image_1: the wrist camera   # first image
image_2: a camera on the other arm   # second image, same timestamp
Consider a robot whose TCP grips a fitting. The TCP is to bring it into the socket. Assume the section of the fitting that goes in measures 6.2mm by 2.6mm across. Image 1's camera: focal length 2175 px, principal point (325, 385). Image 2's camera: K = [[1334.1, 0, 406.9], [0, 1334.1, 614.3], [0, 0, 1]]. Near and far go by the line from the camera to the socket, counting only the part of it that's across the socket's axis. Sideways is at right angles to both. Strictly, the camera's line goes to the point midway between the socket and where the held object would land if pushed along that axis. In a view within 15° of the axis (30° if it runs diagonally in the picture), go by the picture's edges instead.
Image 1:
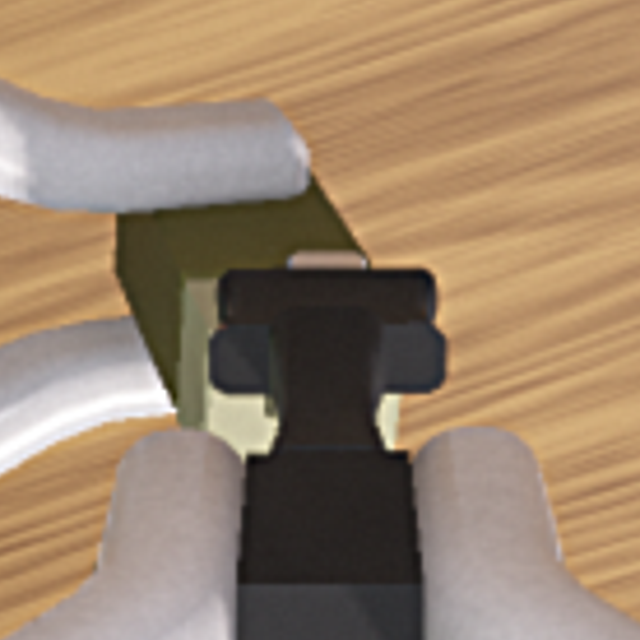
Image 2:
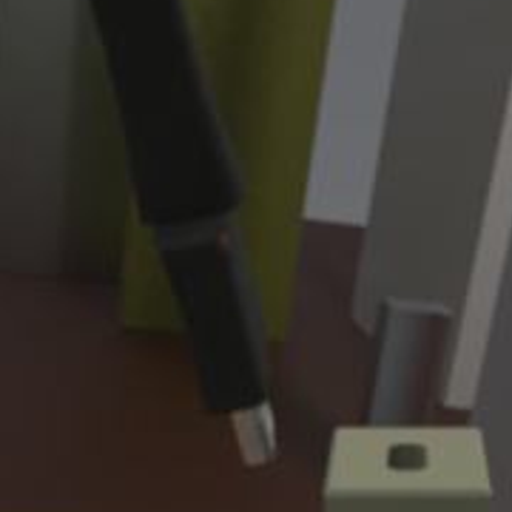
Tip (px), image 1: (326, 268)
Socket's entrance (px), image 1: (305, 399)
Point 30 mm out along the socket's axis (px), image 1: (415, 606)
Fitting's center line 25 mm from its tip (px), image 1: (327, 373)
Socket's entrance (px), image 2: (407, 456)
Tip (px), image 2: (259, 444)
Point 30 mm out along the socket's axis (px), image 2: (407, 76)
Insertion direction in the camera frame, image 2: [0.00, 0.90, 0.43]
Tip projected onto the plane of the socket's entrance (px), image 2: (260, 455)
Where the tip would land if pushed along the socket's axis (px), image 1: (323, 262)
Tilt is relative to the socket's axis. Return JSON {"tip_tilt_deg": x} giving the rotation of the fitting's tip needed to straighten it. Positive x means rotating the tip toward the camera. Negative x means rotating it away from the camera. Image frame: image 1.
{"tip_tilt_deg": 16}
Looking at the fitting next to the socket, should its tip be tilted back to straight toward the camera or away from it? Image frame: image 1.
Its tip should be tilted back toward the camera.
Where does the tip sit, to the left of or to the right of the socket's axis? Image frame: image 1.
Right
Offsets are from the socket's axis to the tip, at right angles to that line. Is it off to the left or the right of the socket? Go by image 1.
right
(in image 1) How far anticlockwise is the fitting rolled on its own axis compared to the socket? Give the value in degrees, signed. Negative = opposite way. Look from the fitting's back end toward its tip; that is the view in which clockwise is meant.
4
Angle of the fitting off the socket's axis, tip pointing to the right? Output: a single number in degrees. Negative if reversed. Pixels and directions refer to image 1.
9
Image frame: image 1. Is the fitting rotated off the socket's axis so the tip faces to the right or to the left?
Right
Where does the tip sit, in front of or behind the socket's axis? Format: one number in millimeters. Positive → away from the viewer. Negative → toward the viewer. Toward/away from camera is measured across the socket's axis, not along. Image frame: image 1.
-11
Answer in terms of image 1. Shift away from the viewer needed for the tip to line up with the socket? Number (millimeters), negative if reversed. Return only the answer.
11
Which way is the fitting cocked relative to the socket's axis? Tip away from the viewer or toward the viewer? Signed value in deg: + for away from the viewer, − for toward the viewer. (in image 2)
16
